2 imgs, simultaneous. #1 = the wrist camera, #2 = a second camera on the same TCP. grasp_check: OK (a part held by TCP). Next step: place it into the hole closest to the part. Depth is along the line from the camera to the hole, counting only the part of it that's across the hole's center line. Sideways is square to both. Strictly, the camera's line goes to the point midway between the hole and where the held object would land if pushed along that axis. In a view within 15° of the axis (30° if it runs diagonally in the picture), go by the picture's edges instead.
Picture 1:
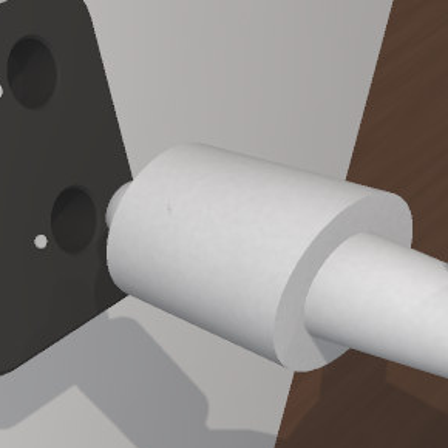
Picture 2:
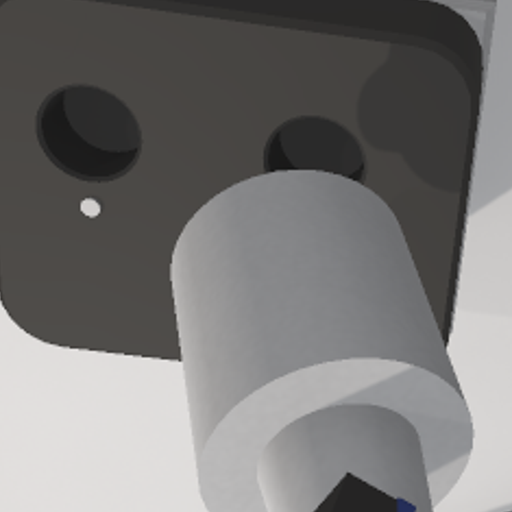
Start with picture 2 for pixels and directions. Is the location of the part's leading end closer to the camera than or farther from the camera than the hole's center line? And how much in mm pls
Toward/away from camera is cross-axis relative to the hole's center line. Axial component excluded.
2 mm farther
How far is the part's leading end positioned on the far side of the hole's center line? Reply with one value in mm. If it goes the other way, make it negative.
2
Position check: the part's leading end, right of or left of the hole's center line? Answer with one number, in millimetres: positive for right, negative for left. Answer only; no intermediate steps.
-1
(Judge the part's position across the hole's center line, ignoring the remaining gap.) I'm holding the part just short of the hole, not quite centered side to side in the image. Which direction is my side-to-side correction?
Rightward.
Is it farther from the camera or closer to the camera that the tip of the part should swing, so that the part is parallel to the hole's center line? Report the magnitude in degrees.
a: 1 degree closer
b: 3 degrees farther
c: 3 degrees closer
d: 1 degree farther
b
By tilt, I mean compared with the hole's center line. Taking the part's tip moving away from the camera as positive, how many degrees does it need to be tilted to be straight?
3°
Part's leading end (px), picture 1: (127, 207)
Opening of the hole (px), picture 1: (76, 220)
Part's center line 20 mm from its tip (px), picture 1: (251, 252)
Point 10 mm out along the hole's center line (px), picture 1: (131, 215)
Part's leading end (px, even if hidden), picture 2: (279, 221)
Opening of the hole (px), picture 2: (315, 164)
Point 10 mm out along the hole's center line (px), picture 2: (299, 204)
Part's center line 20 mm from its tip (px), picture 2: (314, 360)
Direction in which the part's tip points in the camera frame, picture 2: [-0.29, -0.63, 0.72]
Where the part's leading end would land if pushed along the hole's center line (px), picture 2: (298, 175)
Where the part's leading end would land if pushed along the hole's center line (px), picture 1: (66, 214)
